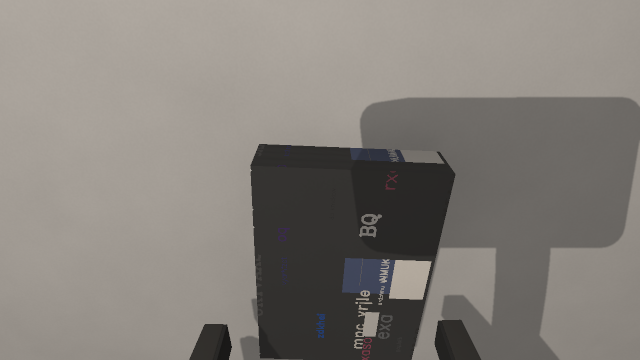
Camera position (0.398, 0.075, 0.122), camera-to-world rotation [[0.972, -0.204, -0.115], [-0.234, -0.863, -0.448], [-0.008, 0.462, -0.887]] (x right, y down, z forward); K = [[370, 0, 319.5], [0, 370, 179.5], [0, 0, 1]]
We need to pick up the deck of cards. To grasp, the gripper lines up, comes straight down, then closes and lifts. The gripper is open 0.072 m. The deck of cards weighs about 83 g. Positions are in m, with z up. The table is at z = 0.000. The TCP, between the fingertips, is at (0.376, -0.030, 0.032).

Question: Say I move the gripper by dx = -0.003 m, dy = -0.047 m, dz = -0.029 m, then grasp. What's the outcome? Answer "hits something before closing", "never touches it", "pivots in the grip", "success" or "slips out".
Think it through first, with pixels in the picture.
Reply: Open fingertips: (271, 352) and (422, 350)
Their height above the table: 0.003 m
Way in: clear.
Between the pads: nothing. They close 0.006 m to the side of it.
Answer: never touches it
